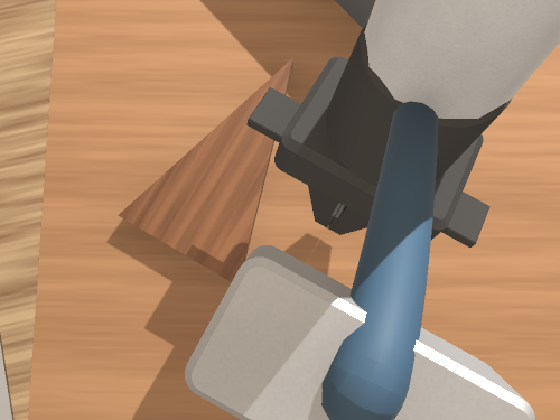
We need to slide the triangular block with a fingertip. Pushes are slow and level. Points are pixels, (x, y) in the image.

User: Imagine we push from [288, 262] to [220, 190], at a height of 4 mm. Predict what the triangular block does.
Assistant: It slides, and turns clockwise by about 10° (seen from above).
